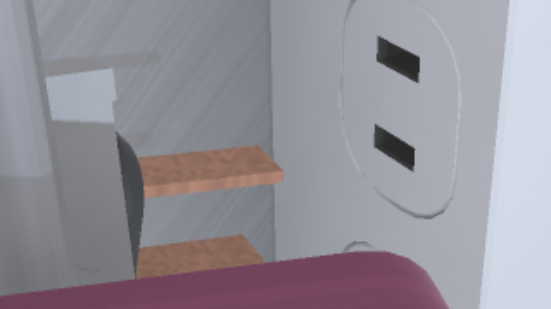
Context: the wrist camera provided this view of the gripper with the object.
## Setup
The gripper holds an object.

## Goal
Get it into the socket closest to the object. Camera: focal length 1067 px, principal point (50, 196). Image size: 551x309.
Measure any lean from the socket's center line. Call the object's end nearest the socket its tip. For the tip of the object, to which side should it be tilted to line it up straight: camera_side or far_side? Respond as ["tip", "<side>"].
["tip", "camera_side"]

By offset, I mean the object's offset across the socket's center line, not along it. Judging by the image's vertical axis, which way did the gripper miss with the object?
Down

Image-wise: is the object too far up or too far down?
Too far down

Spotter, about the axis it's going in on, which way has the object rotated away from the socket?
Clockwise

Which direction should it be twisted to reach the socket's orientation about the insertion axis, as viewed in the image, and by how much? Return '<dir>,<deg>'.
counterclockwise,4

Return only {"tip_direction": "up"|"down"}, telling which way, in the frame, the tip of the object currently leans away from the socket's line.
{"tip_direction": "down"}

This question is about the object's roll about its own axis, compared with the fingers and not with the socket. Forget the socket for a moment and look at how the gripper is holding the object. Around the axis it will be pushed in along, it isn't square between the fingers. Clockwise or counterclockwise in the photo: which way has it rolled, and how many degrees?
clockwise, 7 degrees

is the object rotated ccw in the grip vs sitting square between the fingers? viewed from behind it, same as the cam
no

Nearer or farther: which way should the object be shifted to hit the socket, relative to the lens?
Farther
